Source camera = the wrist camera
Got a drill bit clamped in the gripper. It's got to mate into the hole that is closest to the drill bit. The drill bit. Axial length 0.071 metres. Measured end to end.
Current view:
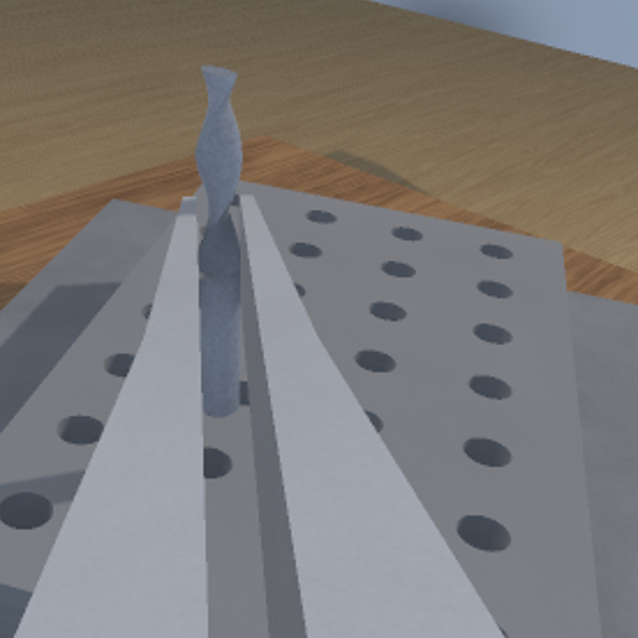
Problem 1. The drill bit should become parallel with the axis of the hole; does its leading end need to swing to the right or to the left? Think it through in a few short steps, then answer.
Leading end at (218, 407)
50 mm back along its center line: (218, 181)
If it were straight, that would be at (246, 182)
The difference has a component of 27.8 px to the left
At about 5.44 px/mm, that's 27.8 / 5.44 = 5.1 mm
Its top leans asin(5.1 / 50) = 6° that way, so its leading end points to the right
=> left
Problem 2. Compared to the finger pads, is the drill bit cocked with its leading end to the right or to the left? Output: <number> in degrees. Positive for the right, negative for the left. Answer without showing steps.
0
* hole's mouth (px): (207, 462)
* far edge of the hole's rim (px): (209, 447)
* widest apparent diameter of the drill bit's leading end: 33 px
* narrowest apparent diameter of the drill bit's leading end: 19 px
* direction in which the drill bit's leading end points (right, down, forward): [0.01, 0.90, 0.44]
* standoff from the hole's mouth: 13.3 mm
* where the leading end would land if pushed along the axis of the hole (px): (211, 460)
